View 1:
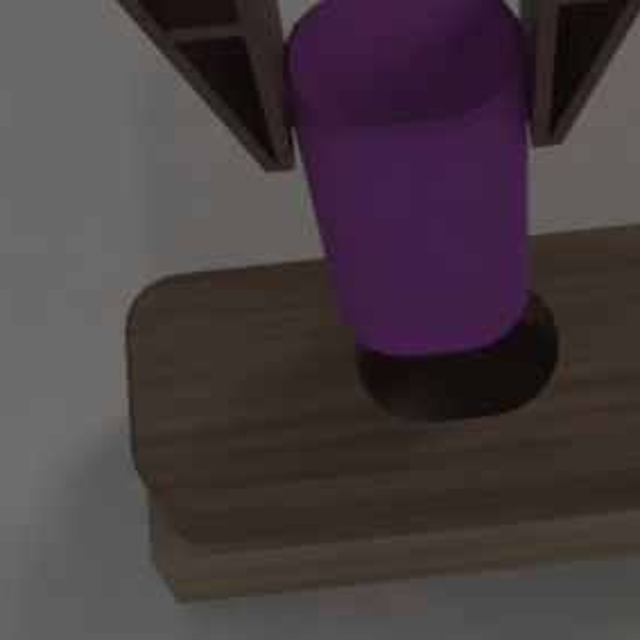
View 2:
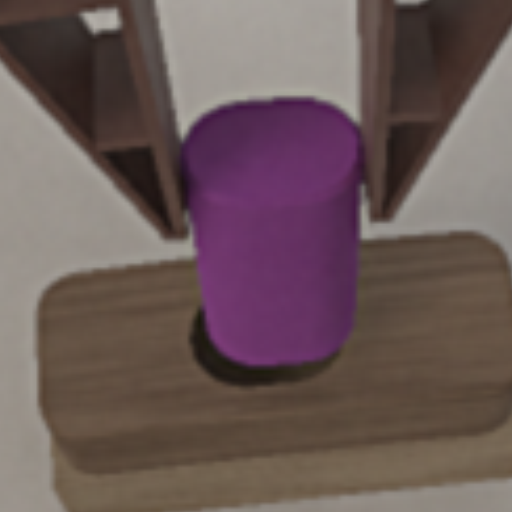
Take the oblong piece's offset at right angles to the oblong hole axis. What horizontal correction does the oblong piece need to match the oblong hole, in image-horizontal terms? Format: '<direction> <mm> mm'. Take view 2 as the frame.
left 2.8 mm

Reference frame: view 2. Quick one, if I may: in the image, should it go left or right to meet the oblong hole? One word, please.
left

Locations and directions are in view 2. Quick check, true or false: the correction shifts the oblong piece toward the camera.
False

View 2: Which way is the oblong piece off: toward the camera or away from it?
Toward the camera, 3.3 mm.
